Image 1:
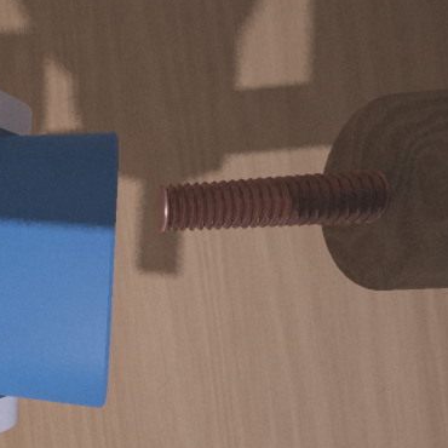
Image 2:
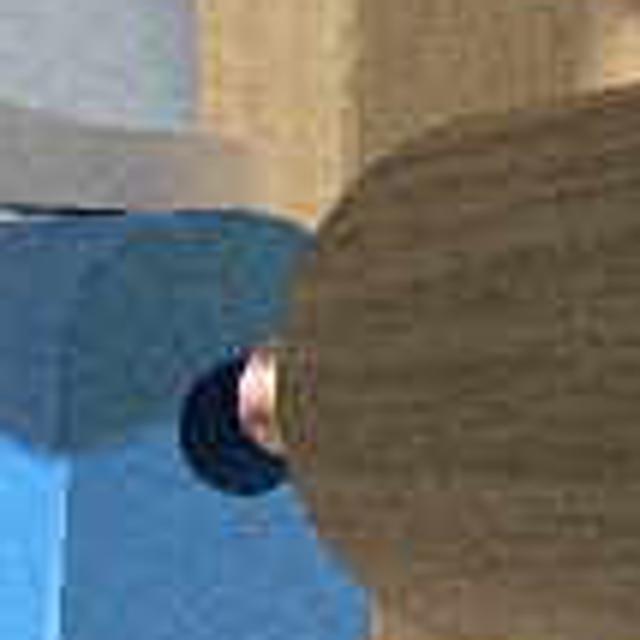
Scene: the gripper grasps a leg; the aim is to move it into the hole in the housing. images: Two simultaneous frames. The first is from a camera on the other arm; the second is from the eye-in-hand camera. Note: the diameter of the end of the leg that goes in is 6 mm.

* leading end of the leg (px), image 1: (159, 208)
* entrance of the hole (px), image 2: (249, 426)
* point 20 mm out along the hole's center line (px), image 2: (436, 456)

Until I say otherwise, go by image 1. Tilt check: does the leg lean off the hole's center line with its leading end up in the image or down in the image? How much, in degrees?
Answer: 4.3 degrees down
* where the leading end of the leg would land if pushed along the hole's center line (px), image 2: (251, 391)

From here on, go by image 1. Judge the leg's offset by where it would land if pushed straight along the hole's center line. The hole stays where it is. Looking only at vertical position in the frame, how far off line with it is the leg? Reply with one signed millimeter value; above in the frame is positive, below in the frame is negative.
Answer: +1.7 mm

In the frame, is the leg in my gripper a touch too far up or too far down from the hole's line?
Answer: up
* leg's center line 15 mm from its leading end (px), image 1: (298, 200)
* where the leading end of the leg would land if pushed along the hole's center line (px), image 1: (113, 208)

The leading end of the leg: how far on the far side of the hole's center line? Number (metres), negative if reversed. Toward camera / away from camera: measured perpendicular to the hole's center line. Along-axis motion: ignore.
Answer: +0.0002
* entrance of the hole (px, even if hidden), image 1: (112, 221)
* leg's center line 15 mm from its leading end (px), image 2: (450, 387)
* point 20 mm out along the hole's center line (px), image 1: (293, 225)
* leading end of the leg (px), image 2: (297, 396)

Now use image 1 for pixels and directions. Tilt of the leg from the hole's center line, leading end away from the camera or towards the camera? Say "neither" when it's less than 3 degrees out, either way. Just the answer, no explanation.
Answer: neither

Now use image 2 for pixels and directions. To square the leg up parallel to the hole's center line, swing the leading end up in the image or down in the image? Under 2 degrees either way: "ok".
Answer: up
